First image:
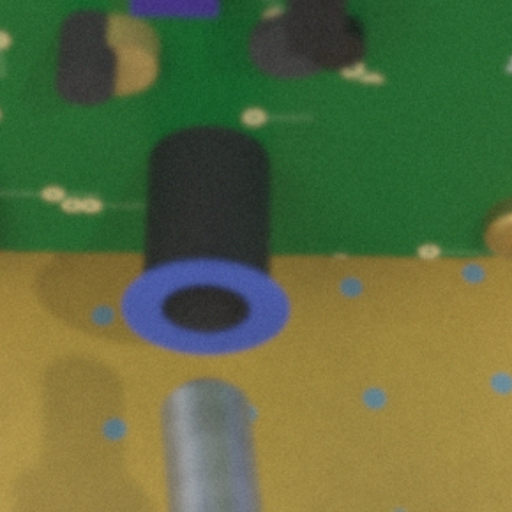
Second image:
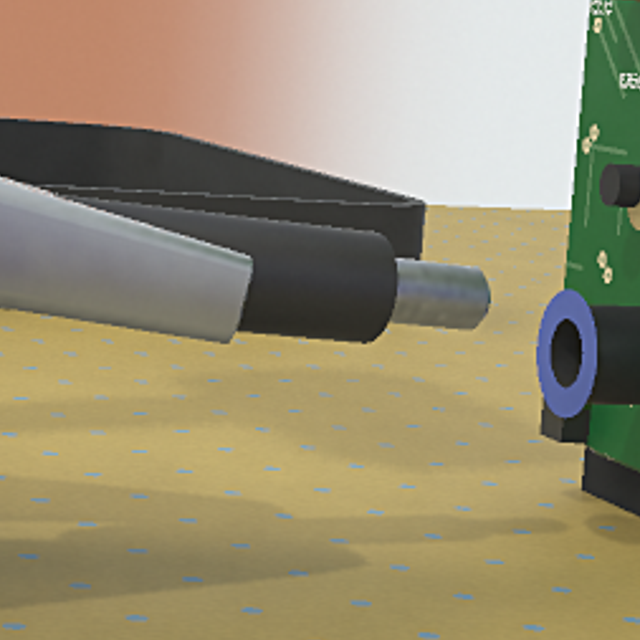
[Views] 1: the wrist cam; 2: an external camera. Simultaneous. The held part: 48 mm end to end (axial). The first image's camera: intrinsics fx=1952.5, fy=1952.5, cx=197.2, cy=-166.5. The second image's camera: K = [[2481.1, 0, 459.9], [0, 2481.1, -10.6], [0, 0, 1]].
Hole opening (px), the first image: [205, 308]
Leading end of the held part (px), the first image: [204, 396]
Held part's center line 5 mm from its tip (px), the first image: [211, 468]
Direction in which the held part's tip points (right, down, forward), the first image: [-0.08, -0.63, 0.77]
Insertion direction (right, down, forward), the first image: [0.02, -0.69, 0.72]
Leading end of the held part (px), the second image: [478, 299]
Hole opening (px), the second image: [566, 353]
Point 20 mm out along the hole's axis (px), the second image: [358, 347]
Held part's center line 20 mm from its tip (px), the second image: [275, 277]
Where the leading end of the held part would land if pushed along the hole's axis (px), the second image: [572, 302]
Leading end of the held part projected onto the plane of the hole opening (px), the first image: [207, 270]
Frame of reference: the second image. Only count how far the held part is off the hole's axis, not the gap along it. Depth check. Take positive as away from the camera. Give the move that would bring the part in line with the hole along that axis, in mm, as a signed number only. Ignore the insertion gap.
+1
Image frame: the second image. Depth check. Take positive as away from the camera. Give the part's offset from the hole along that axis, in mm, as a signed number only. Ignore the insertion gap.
-1
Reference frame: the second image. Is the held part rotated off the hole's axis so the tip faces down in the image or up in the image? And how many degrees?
Down, 3.2°
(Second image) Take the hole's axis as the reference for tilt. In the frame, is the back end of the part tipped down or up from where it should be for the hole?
up
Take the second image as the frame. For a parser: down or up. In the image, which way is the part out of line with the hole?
up
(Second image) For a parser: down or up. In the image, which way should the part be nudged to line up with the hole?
down
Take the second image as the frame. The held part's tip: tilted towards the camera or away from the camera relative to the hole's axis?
Away
